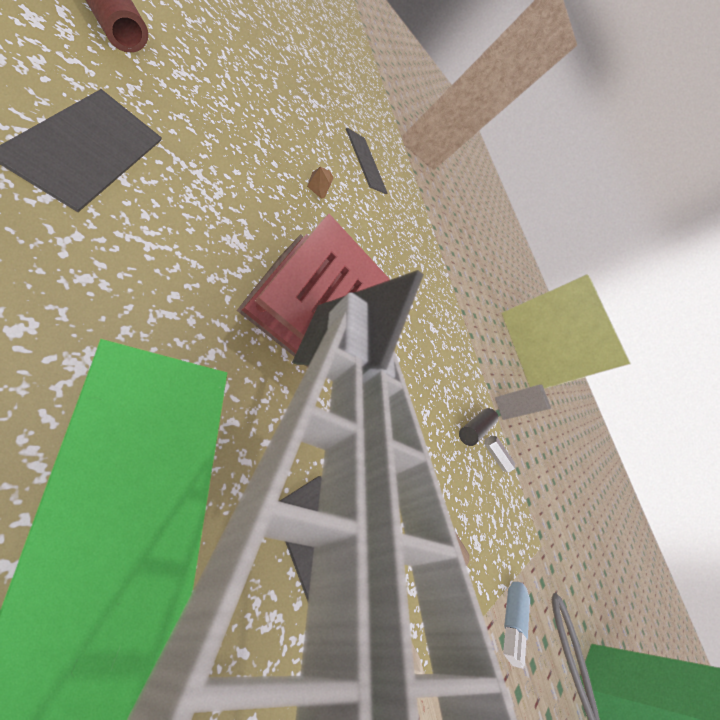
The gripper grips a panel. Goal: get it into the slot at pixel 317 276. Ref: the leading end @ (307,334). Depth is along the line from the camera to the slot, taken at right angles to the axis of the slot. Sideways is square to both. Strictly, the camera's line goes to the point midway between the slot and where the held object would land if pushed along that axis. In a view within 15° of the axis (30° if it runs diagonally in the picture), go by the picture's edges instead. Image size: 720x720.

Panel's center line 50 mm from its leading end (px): (370,323)
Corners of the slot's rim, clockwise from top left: (331,251), (336,256), (301,301), (296,297)
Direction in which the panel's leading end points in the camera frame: [-0.49, 0.00, 0.87]
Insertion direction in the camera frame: [-0.51, 0.02, 0.86]
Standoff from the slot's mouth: 2 mm
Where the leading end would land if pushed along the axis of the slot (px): (305,334)
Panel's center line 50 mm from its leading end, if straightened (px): (373,319)
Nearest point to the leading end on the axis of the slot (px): (319,275)
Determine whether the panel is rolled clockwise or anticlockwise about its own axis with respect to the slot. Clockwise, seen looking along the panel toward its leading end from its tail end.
Anticlockwise
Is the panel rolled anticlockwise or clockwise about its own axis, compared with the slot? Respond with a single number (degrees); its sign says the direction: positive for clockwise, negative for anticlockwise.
-12
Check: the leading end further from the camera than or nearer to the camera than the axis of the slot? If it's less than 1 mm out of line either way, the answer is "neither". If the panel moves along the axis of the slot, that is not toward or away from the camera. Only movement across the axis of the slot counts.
Nearer
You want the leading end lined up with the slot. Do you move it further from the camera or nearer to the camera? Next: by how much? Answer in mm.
Further, 16 mm
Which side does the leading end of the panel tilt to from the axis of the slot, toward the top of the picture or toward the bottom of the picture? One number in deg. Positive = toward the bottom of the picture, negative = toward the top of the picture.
-1
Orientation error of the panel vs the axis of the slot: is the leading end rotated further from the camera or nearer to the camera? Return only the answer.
Further
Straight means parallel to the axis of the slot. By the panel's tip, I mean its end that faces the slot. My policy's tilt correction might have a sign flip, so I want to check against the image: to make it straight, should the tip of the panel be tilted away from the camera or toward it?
The tip should be tilted toward the camera.
